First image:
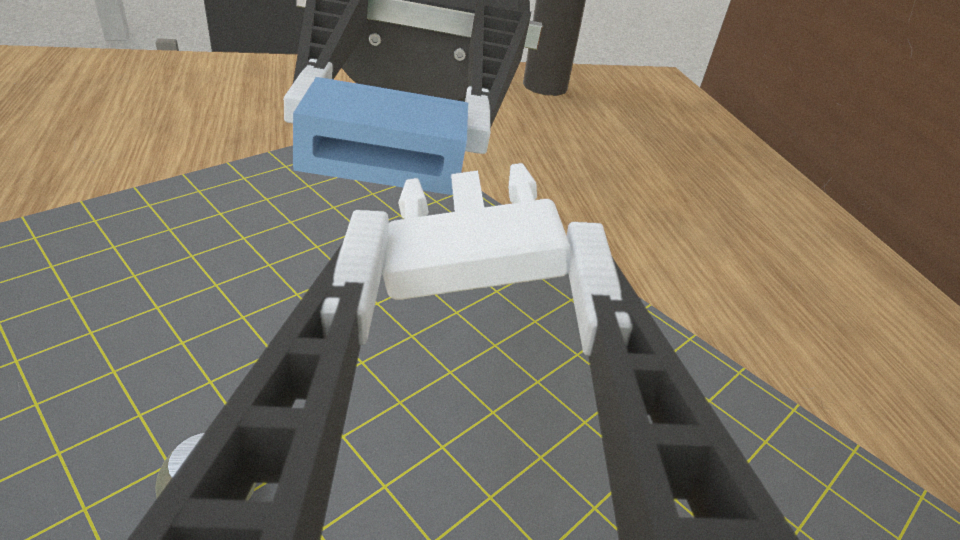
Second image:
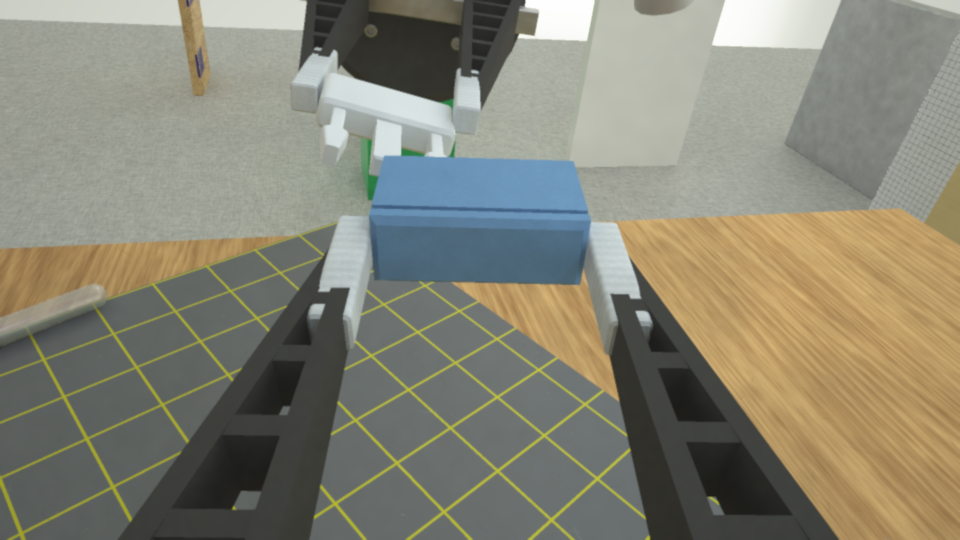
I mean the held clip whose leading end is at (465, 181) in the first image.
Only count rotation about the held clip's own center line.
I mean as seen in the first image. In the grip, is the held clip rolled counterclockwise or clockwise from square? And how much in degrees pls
counterclockwise, 10°

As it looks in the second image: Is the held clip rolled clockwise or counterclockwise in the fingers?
clockwise

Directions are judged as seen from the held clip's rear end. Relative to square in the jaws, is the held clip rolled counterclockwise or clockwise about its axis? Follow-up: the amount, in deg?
counterclockwise, 10°

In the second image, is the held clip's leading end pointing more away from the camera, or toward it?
toward
